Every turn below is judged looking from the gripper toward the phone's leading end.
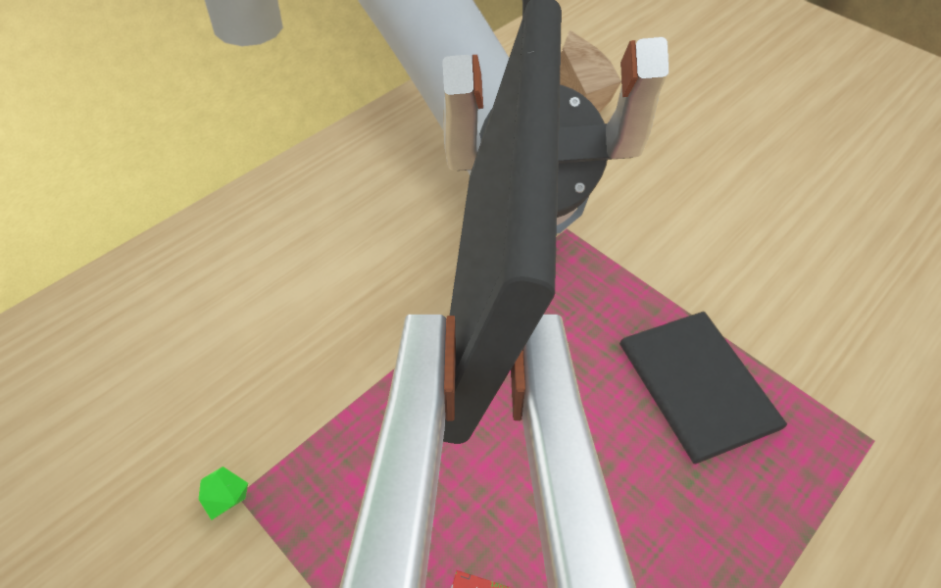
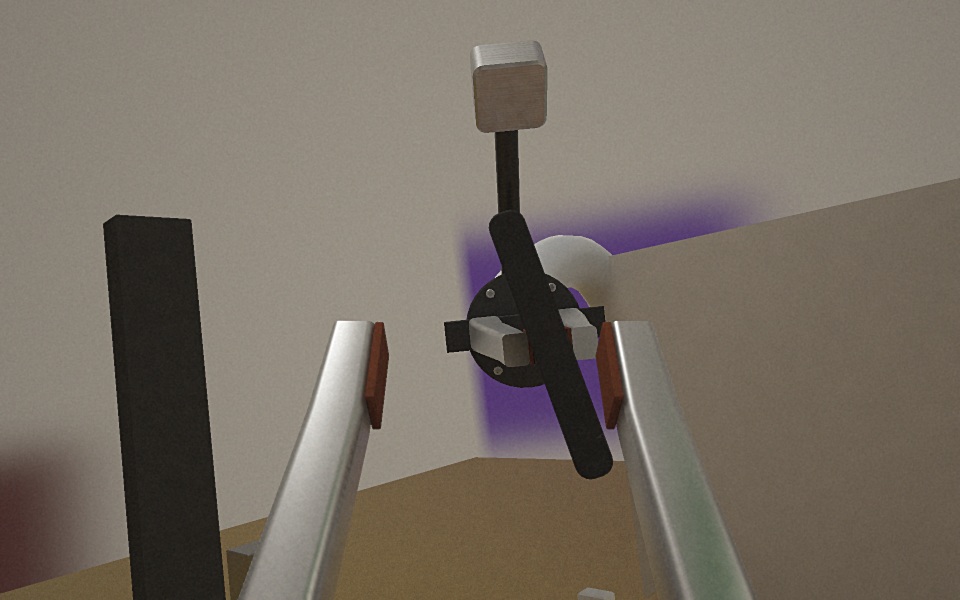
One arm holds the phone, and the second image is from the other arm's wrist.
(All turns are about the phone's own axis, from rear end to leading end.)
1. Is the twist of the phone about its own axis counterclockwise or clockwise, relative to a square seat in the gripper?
Clockwise
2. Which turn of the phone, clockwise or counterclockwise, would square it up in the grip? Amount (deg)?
14.0 degrees counterclockwise
